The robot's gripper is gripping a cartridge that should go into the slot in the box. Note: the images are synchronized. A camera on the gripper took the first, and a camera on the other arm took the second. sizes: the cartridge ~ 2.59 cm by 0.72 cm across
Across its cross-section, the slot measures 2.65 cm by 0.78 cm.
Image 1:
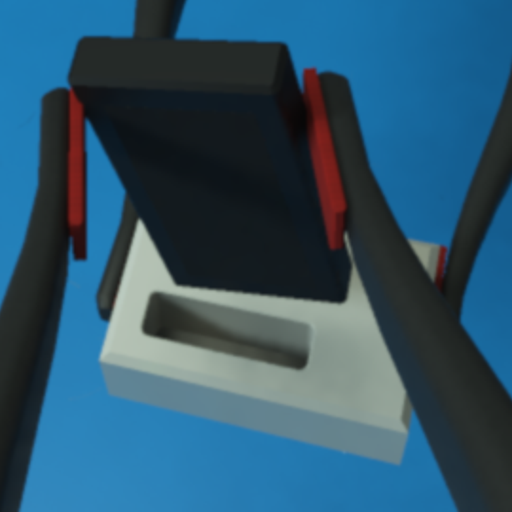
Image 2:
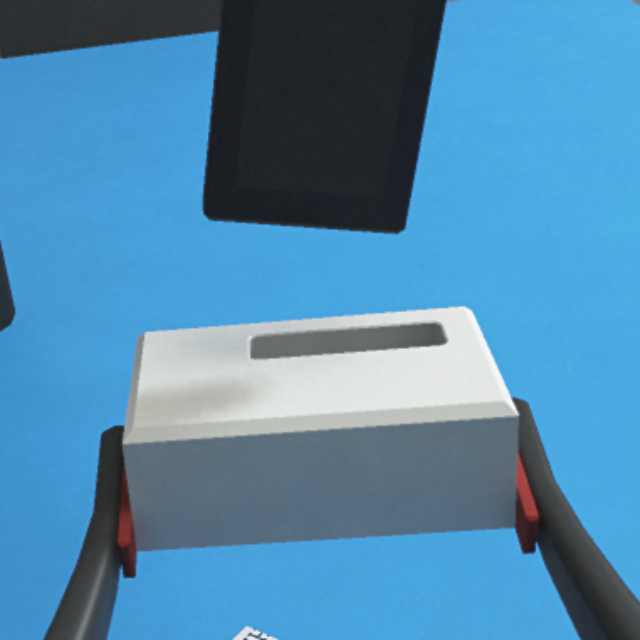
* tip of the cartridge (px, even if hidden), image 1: (262, 275)
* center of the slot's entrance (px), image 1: (227, 329)
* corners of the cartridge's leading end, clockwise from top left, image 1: (186, 250), (348, 266), (342, 301), (179, 283)
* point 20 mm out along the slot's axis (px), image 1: (223, 278)
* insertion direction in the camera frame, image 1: [0.16, 0.51, 0.84]
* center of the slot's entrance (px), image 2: (345, 339)
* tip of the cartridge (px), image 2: (301, 219)
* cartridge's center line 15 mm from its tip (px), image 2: (317, 104)
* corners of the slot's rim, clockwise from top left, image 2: (248, 335), (439, 320), (448, 344), (250, 359)
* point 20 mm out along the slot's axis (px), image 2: (340, 200)
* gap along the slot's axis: 19 mm
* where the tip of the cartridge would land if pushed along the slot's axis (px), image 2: (308, 350)
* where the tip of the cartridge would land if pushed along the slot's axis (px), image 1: (262, 322)
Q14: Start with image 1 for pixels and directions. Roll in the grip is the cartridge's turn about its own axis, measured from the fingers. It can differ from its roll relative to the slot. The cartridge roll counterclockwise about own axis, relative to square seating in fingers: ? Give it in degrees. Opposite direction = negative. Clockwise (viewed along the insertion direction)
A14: -16
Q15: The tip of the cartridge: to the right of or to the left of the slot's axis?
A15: right
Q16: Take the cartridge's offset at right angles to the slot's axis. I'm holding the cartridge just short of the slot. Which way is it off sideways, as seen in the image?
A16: Right.
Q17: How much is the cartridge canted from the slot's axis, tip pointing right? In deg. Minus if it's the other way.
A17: 10
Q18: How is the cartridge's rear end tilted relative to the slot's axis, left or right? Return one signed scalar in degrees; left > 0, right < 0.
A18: 10
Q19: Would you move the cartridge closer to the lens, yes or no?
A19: Yes
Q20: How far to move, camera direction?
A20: 1 mm toward the camera.
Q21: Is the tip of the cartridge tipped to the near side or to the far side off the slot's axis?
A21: near side
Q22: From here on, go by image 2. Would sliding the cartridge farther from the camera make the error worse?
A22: No
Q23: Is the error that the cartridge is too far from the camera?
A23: No
